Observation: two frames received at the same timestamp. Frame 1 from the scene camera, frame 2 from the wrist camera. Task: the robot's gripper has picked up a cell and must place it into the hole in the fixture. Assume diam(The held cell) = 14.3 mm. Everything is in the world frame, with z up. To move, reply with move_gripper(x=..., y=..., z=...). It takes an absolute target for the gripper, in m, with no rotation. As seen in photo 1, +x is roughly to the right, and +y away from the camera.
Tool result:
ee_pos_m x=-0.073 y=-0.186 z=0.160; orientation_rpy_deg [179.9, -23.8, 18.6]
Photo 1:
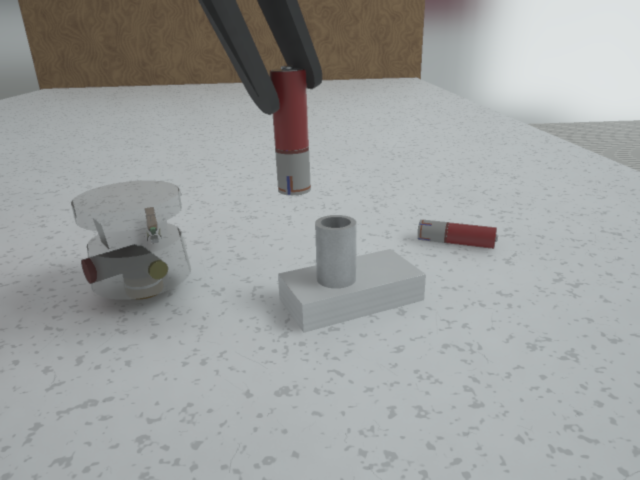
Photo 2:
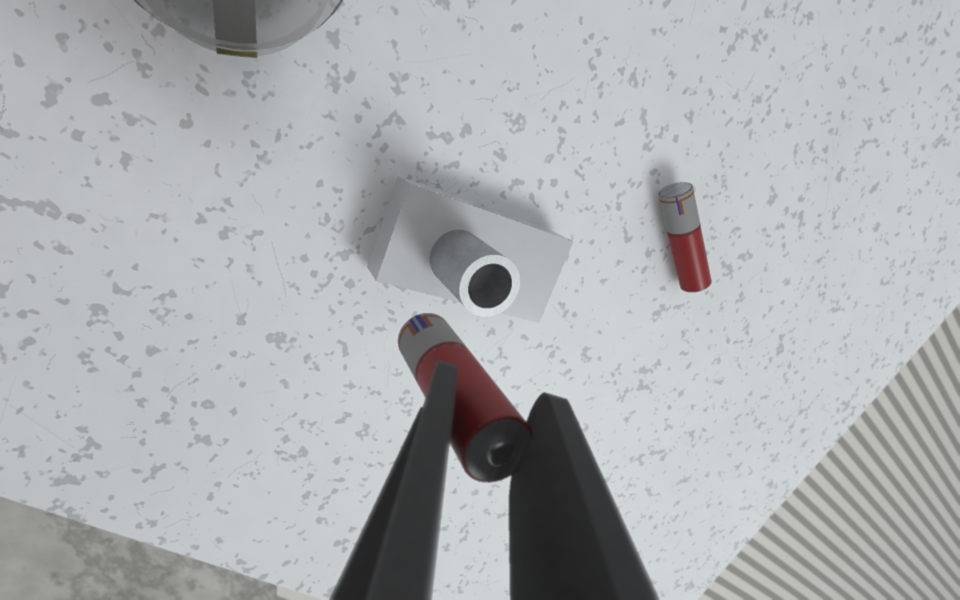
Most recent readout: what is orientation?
[179.9, -23.8, 18.6]

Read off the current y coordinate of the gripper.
-0.186

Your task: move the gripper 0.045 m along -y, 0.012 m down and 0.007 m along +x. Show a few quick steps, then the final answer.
Now at x=-0.073 y=-0.186 z=0.160
Move by x=0.007 y=-0.045 z=-0.012
x: -0.073 + 0.007 = -0.066
y: -0.186 - 0.045 = -0.231
z: 0.160 - 0.012 = 0.148
Answer: move_gripper(x=-0.066, y=-0.231, z=0.148)
